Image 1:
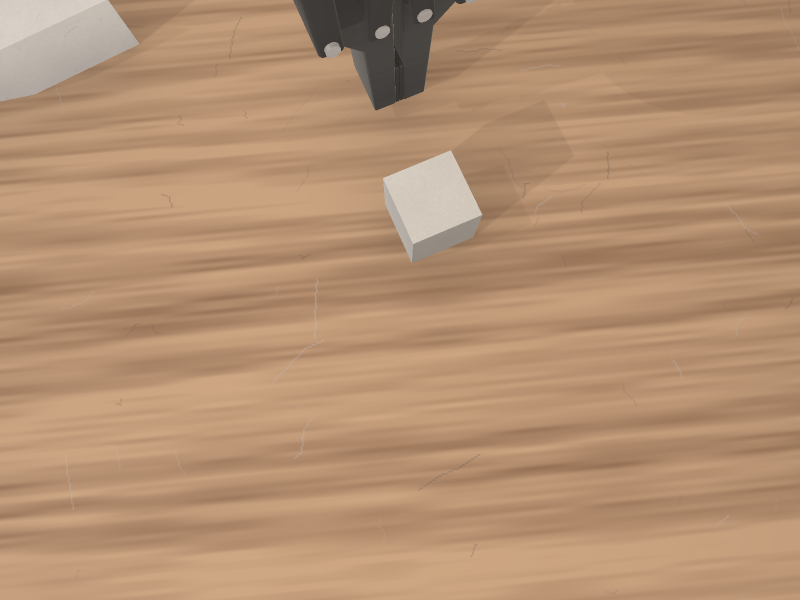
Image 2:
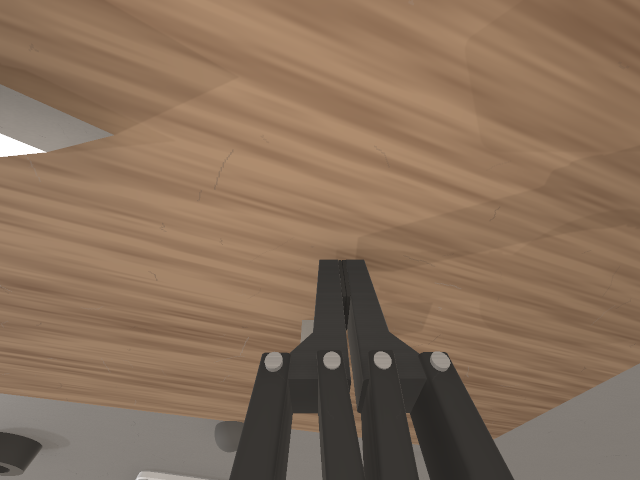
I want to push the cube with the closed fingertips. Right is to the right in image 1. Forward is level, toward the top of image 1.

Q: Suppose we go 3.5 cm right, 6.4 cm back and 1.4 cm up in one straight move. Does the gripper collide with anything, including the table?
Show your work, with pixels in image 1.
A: Path of the gripper's tip: (389, 77) to (497, 234)
Height above the table: 0.9 cm to 2.3 cm
After 3.3 cm, a finger hits the cube at (447, 153).
Answer: Yes
